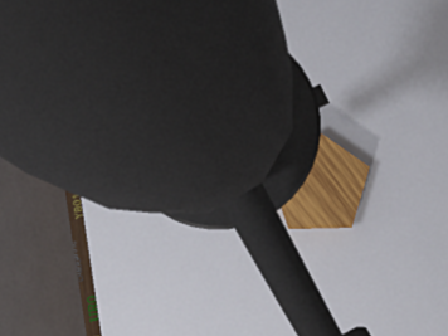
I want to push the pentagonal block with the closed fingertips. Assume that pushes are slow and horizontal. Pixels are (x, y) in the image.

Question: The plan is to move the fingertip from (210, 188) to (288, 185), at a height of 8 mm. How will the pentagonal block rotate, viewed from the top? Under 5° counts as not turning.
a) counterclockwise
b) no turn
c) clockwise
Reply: b
